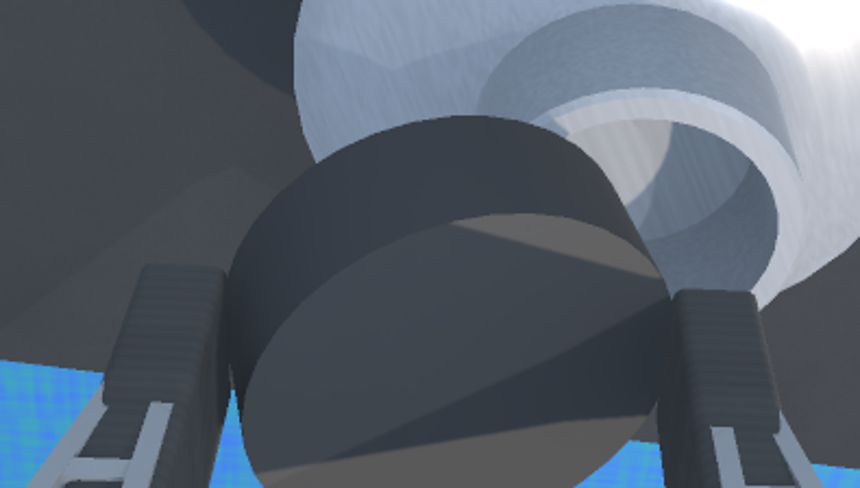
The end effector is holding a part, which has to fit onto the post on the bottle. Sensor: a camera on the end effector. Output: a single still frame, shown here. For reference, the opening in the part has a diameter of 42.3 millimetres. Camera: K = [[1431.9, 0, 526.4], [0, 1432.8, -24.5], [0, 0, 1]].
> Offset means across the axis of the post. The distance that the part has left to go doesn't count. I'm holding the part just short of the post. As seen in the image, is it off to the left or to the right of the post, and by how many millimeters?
To the left, 23.9 mm

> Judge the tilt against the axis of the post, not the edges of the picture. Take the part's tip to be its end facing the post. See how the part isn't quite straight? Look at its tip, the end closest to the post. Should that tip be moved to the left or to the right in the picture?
Right

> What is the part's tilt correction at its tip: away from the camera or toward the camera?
The tip needs 3.0° away from the camera.

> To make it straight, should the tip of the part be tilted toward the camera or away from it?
The tip should be tilted 3.0° away from the camera.

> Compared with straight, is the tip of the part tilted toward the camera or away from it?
The tip is tilted 3.0° toward the camera.

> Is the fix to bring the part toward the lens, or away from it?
Away from the lens, 1.7 mm.

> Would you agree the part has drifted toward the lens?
Yes
